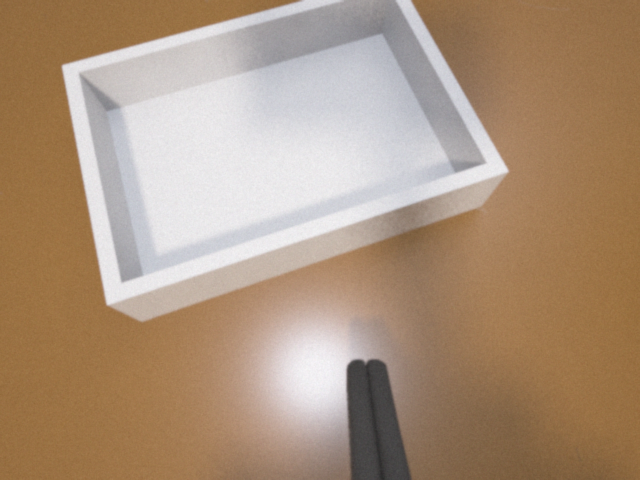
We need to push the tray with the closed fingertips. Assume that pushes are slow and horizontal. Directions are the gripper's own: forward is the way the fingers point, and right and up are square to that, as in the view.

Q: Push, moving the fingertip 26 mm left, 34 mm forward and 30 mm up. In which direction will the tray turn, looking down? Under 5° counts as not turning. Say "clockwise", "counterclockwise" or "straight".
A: clockwise

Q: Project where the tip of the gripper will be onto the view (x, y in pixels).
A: (262, 198)

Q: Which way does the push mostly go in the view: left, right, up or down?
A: up
